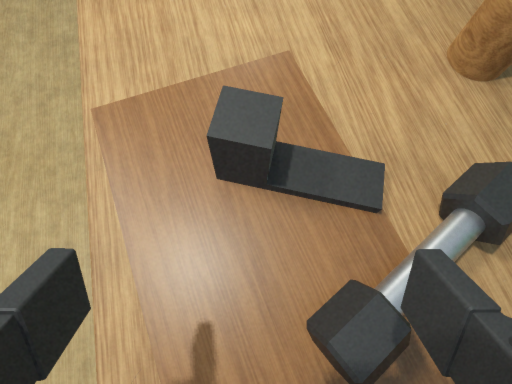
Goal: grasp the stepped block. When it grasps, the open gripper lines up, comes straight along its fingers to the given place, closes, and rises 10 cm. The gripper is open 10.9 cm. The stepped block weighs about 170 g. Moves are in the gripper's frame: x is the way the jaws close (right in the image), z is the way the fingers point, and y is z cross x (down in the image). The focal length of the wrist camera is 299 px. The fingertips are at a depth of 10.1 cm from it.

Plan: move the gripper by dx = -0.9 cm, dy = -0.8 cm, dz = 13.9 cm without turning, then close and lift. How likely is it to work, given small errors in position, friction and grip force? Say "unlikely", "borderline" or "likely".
likely

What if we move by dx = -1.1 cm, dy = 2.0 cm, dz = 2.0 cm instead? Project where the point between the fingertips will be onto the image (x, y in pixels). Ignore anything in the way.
(221, 285)

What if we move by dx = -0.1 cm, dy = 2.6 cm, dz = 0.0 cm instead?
(244, 336)
